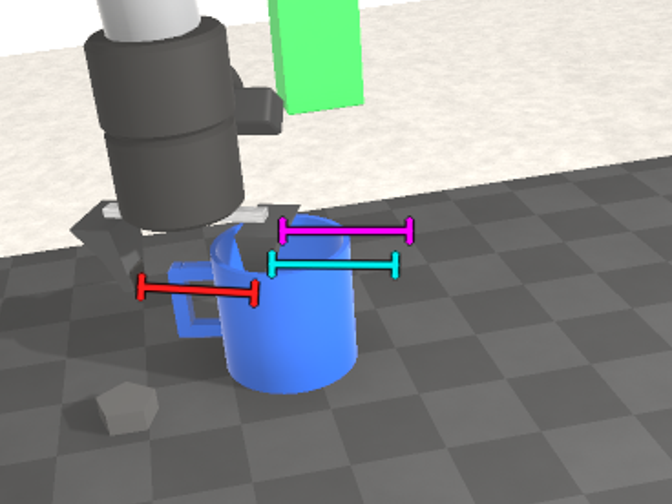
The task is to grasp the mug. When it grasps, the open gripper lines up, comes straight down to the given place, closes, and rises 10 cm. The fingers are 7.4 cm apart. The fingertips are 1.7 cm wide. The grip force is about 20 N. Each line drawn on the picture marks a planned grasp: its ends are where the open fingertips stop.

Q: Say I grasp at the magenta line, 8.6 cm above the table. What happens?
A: The fingers miss it, and close on air.
